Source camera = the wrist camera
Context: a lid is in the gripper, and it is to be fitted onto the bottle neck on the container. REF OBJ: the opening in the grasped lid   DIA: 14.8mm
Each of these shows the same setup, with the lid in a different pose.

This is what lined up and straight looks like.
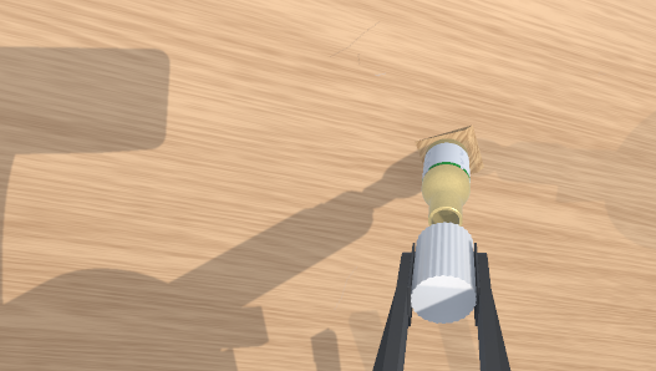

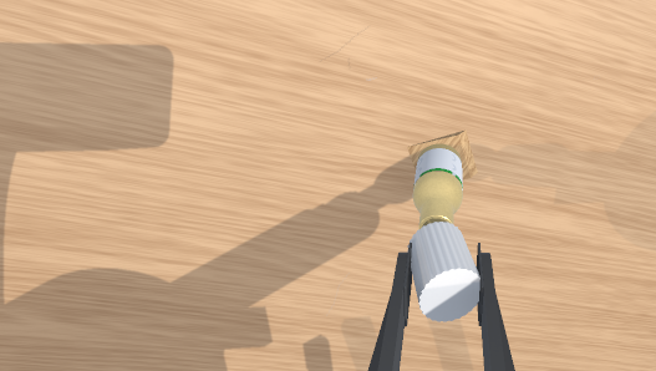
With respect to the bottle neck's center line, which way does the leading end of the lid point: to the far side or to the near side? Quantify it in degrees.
4 deg to the far side

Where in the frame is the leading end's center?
(435, 245)

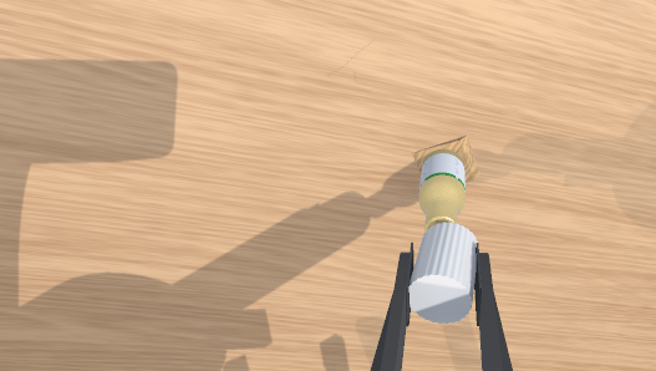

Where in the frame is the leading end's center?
(450, 245)

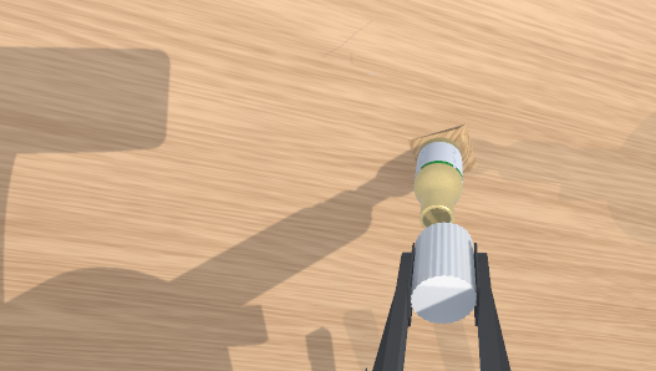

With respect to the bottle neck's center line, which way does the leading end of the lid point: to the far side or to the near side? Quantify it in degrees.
0 deg

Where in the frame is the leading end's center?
(444, 244)

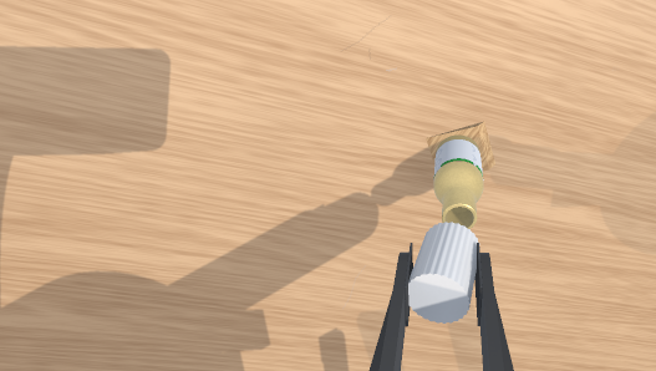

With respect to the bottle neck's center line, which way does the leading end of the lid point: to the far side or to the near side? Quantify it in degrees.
1 deg to the far side

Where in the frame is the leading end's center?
(451, 245)

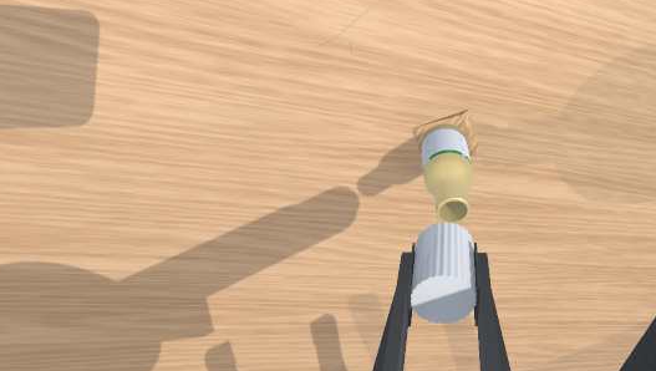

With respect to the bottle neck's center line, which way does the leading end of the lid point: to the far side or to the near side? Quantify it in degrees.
6 deg to the far side

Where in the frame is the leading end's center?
(444, 244)

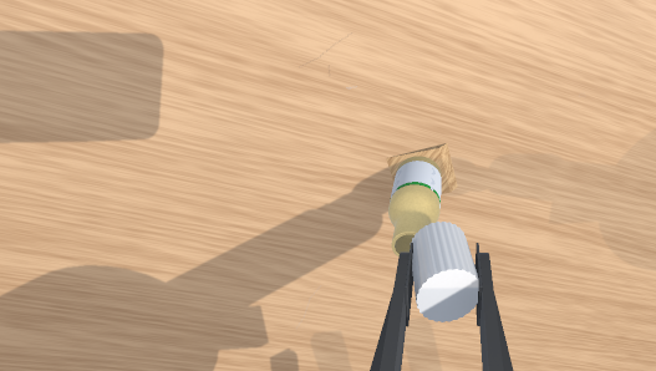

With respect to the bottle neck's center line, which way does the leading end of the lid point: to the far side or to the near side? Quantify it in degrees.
4 deg to the far side

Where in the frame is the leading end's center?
(438, 245)

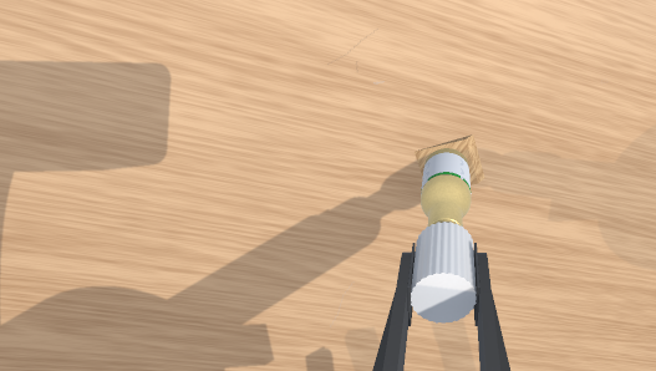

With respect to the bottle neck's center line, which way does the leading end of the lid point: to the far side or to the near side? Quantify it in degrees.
0 deg

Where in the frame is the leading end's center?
(444, 245)
